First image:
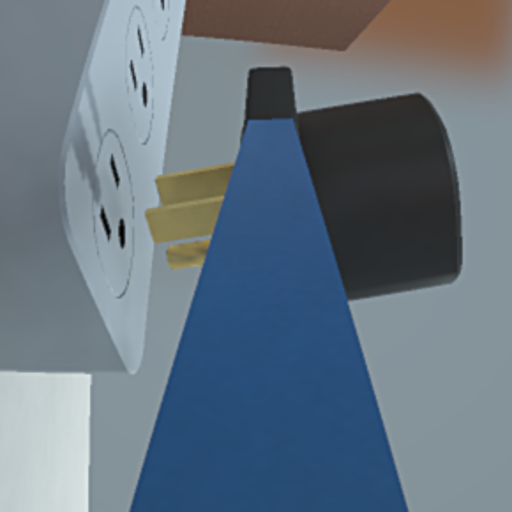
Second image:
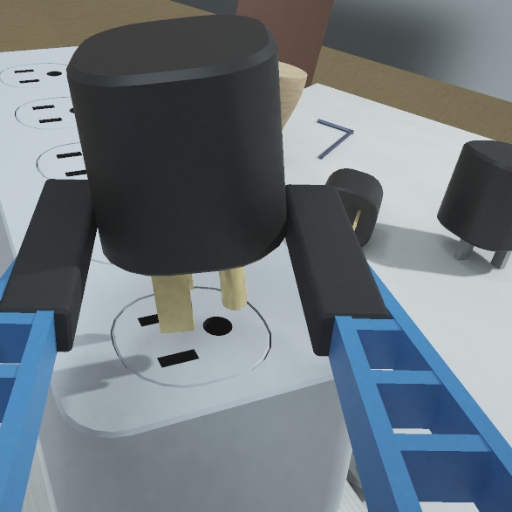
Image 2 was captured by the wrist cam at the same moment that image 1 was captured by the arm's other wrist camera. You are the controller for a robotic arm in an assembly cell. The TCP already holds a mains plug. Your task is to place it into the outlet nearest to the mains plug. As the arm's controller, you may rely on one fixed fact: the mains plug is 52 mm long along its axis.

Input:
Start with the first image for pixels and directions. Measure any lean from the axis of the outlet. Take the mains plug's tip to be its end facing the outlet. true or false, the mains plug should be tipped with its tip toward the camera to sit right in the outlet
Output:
true
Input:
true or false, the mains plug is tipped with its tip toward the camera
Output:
false
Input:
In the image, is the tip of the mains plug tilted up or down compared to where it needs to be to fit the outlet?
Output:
down
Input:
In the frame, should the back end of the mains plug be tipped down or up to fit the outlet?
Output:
down
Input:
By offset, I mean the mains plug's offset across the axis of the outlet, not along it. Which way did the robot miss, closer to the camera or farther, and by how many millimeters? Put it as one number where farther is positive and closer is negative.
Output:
-1.6 mm
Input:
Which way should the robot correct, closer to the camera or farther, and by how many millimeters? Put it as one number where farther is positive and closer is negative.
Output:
+1.6 mm
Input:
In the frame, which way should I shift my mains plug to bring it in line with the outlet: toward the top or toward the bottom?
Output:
top
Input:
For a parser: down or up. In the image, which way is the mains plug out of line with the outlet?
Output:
down
